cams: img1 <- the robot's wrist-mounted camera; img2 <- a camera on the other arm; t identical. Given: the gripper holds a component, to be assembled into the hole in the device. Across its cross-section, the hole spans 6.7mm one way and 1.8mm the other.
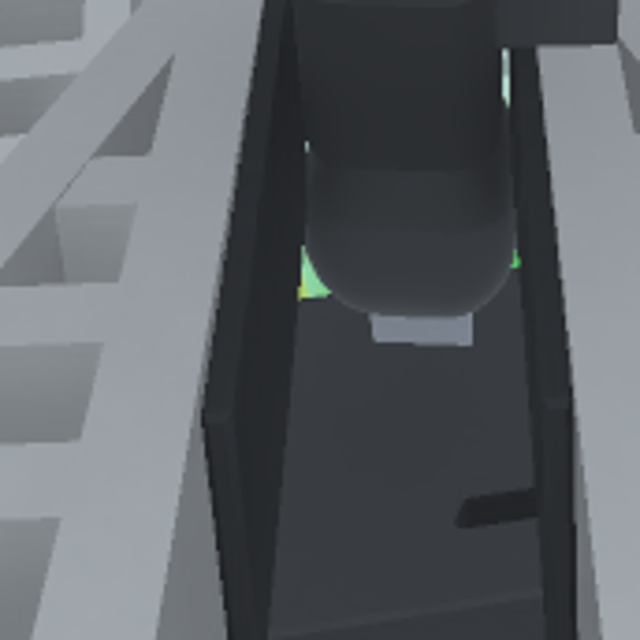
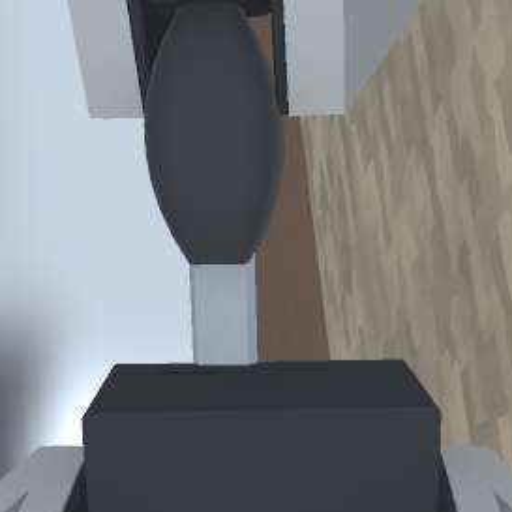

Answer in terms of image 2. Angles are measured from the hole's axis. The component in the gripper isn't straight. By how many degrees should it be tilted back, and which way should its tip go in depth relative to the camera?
5°, tip away from the camera
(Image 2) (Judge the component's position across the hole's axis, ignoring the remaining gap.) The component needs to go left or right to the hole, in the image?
Left
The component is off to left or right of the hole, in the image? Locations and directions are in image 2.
Right
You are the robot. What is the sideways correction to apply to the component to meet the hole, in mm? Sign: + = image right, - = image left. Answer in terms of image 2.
-3.1 mm
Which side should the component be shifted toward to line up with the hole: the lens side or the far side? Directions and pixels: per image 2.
the far side
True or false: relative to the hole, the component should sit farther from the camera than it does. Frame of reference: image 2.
True
